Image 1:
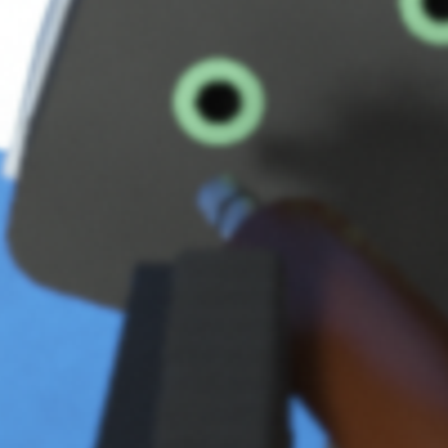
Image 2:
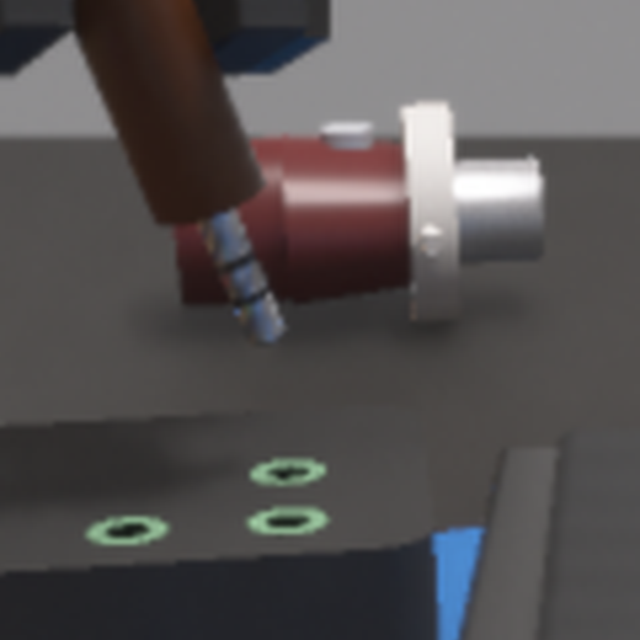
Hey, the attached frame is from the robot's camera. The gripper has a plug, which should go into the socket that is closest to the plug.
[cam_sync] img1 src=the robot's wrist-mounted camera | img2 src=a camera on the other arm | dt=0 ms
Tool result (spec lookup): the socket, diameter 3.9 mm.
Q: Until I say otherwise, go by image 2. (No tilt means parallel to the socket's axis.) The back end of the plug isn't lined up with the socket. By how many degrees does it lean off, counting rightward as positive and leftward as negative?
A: -17°
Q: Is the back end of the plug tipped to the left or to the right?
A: left
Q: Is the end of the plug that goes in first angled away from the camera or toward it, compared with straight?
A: away
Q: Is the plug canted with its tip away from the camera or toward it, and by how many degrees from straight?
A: Tip away from the camera, 4°
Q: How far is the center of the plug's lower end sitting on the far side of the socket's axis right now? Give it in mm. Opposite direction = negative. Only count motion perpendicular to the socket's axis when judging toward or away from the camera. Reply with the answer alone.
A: 3.2
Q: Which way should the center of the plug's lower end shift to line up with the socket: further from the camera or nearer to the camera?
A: Nearer
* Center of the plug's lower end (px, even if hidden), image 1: [220, 194]
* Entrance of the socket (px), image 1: [218, 102]
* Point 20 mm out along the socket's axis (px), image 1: [224, 191]
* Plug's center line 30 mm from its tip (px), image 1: [380, 369]
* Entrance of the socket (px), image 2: [288, 472]
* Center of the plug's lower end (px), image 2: [268, 340]
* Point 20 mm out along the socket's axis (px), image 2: [273, 259]
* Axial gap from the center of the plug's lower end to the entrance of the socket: 11.7 mm
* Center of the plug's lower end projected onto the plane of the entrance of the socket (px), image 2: [277, 462]
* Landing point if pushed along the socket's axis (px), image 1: [217, 142]
